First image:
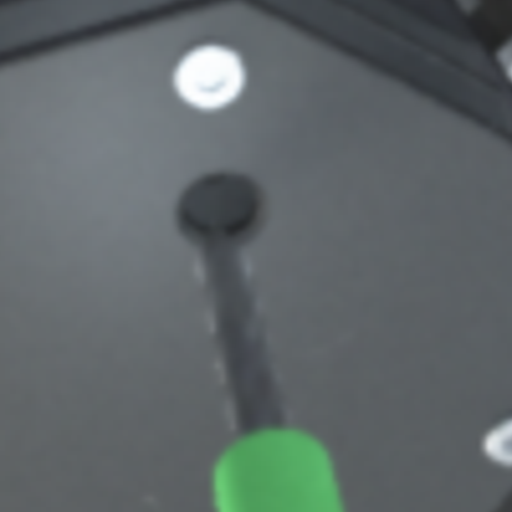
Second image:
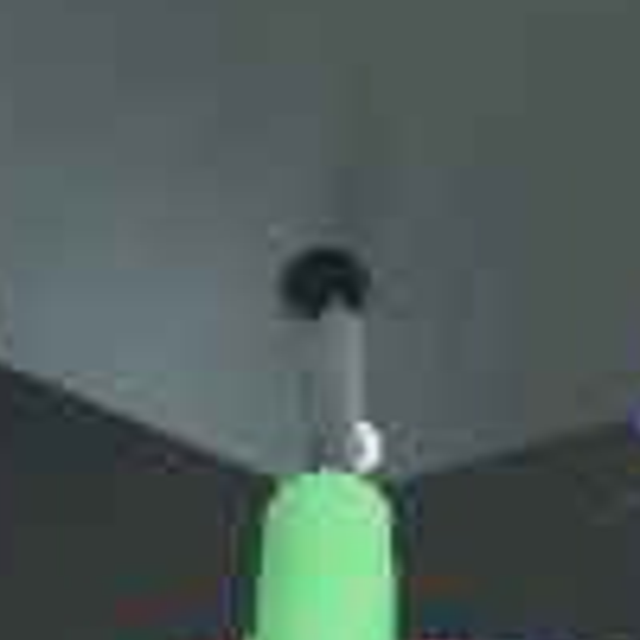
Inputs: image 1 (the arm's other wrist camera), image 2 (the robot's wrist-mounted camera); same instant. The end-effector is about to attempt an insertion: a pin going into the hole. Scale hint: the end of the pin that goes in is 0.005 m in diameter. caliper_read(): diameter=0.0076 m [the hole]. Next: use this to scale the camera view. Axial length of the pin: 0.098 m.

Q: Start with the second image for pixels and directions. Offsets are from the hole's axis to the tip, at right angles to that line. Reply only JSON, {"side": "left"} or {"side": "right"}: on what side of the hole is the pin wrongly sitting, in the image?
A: {"side": "right"}

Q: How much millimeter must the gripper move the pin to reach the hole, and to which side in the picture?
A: 1.2 mm to the left

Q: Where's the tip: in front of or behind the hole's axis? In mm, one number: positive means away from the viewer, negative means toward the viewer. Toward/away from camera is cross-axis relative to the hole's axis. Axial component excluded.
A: -0.1
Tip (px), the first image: [212, 222]
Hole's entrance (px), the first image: [222, 212]
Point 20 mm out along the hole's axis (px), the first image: [247, 328]
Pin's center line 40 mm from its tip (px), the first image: [275, 487]
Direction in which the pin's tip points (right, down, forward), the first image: [-0.03, -0.63, 0.78]
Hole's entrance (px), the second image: [324, 293]
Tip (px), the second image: [337, 301]
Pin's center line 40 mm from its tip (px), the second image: [328, 536]
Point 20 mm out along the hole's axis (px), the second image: [322, 394]
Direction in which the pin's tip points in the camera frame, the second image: [0.03, -0.58, 0.81]
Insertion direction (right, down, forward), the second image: [0.01, -0.58, 0.82]
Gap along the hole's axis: 1.8 mm
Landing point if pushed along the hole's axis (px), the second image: [336, 292]
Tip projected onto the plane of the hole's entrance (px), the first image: [210, 213]
